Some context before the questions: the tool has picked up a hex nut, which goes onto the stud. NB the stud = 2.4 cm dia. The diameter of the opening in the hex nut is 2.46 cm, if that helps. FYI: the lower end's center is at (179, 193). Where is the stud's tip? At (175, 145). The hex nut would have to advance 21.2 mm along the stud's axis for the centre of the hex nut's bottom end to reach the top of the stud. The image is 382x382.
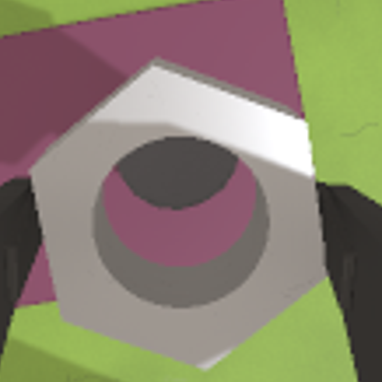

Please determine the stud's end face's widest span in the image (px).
118 px
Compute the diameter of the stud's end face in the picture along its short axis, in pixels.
117 px
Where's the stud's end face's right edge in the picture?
(234, 145)
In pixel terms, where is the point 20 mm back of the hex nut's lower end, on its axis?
(180, 223)
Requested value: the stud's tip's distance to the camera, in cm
16.6 cm
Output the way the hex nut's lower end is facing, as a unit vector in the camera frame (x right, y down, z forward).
[-0.01, -0.21, 0.98]
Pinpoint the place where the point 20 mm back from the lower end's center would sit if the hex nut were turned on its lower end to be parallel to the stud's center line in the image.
(179, 193)
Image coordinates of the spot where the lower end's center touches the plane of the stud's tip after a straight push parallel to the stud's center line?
(179, 193)
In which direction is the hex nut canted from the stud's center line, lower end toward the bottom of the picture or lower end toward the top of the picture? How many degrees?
Up, 11.9°
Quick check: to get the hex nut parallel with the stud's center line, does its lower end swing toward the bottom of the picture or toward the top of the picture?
Down
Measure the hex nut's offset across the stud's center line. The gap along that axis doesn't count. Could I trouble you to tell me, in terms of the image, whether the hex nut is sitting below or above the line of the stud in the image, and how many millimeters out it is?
Below, 9 mm
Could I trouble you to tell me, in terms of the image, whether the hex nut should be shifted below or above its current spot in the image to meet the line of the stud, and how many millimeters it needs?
Above, 9 mm
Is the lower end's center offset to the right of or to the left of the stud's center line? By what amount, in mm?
Right, 1 mm
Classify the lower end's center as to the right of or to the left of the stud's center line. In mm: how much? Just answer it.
Right, 1 mm
